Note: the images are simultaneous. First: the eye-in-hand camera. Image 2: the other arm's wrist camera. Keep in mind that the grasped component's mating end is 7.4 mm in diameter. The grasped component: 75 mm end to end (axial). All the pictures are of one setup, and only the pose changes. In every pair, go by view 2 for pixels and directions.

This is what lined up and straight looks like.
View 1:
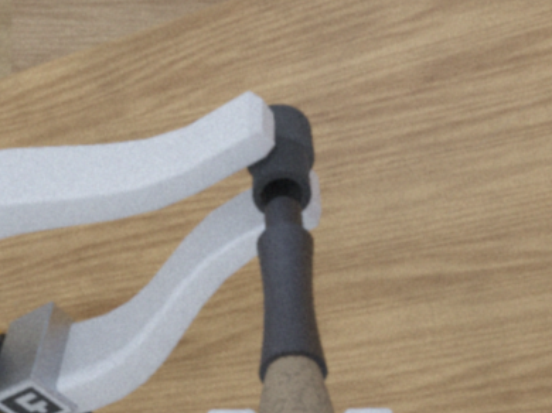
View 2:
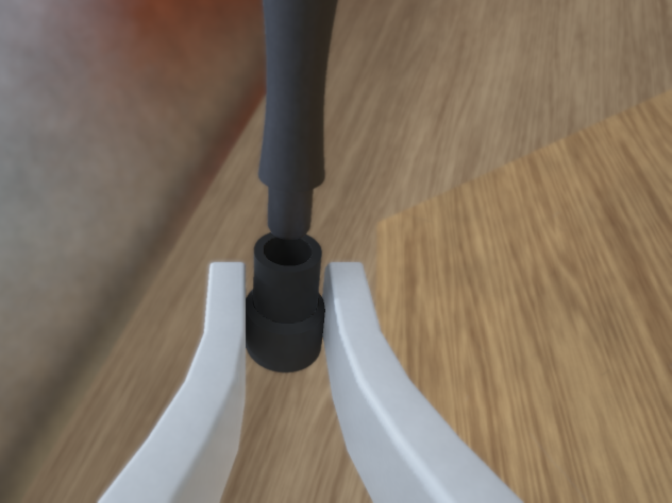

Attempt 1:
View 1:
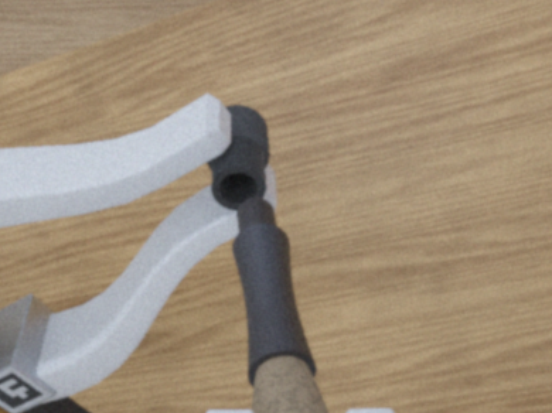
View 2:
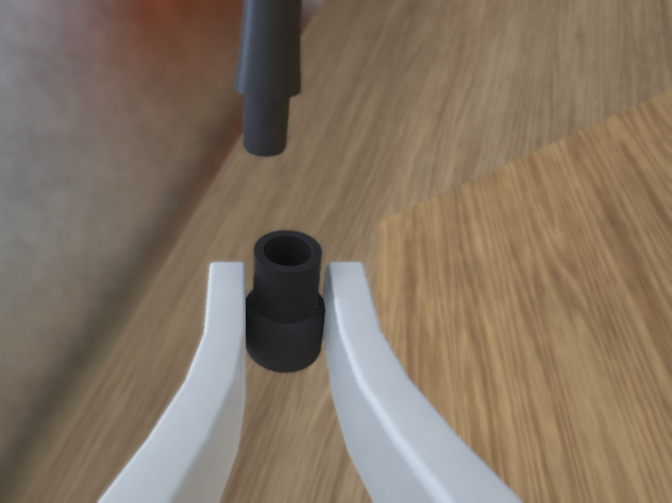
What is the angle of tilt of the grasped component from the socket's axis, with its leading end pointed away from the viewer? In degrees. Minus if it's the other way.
-4

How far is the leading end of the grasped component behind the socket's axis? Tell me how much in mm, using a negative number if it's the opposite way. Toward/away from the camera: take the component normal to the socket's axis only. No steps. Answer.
6.0

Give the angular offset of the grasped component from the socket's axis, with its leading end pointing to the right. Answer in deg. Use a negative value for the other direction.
-2

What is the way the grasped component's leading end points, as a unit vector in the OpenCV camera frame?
[-0.04, 0.88, 0.47]

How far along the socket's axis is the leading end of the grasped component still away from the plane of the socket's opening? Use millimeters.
16.6 mm

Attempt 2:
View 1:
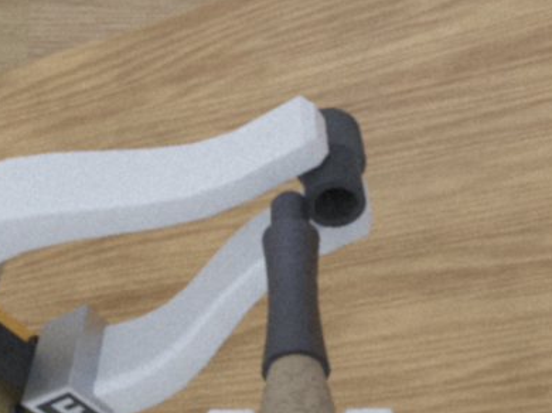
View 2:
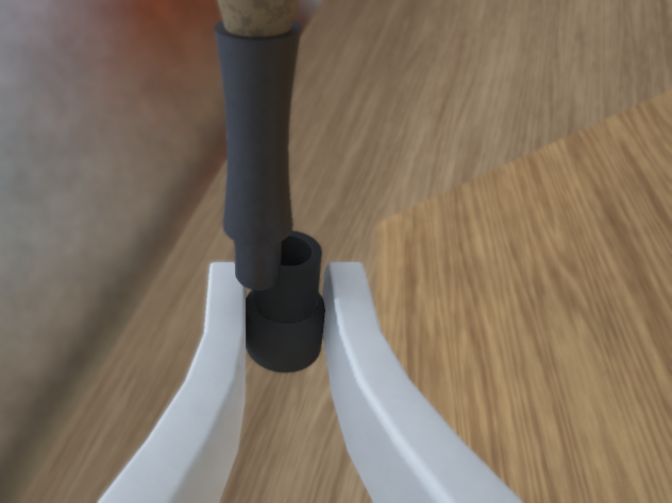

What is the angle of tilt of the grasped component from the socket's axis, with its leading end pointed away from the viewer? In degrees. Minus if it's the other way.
1

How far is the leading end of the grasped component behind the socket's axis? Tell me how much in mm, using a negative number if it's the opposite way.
-7.6

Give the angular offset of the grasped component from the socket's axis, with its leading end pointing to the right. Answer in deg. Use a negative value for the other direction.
1

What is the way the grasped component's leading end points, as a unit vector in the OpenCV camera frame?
[0.01, 0.85, 0.53]

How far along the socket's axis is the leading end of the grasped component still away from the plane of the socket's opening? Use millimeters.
0.2 mm
